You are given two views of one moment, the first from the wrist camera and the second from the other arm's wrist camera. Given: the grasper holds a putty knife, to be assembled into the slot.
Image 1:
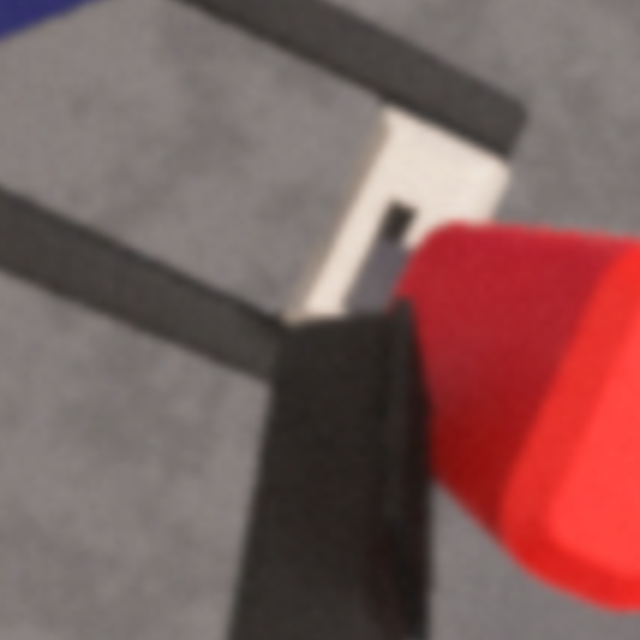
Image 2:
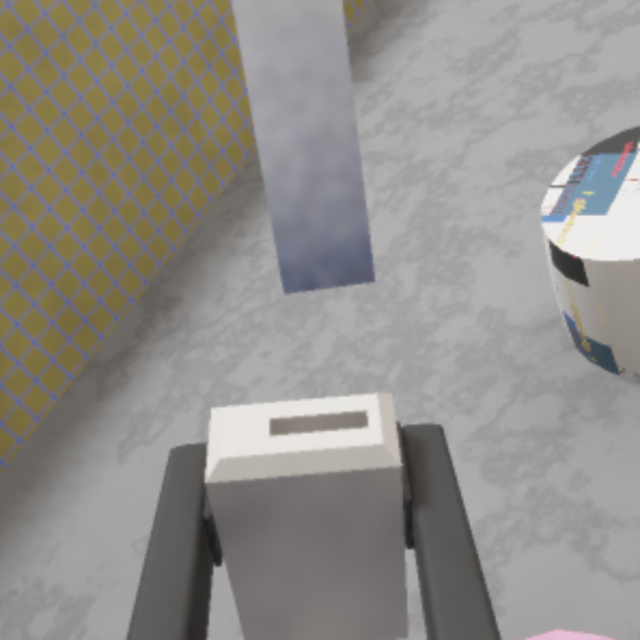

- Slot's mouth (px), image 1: (378, 258)
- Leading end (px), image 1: (356, 291)
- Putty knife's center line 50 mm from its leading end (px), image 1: (407, 315)
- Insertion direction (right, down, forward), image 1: [-0.01, 0.10, 0.99]
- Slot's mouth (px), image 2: (319, 422)
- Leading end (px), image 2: (329, 287)
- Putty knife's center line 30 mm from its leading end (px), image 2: (295, 56)
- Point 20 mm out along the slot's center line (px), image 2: (306, 317)
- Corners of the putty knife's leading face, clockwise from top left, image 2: (284, 292), (375, 279), (375, 282), (284, 294)
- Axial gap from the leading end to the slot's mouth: 23.7 mm
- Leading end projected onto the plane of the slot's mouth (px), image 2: (342, 415)
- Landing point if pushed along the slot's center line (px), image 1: (374, 289)

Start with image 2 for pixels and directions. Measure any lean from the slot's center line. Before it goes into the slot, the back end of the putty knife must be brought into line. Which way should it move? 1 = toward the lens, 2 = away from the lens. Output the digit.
1

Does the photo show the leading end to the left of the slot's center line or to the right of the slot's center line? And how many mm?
Right, 3.5 mm

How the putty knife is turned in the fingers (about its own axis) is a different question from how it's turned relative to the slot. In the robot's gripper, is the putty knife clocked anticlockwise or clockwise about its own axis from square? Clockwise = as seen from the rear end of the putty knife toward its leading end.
Clockwise

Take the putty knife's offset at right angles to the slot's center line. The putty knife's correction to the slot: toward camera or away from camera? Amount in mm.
Toward camera, 1.1 mm.

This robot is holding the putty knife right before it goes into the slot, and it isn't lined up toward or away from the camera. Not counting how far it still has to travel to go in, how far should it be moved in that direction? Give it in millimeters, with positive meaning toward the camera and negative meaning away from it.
+1.1 mm

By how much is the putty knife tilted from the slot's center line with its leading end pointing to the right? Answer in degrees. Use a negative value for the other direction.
2

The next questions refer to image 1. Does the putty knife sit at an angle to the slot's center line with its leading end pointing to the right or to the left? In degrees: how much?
Left, 10°
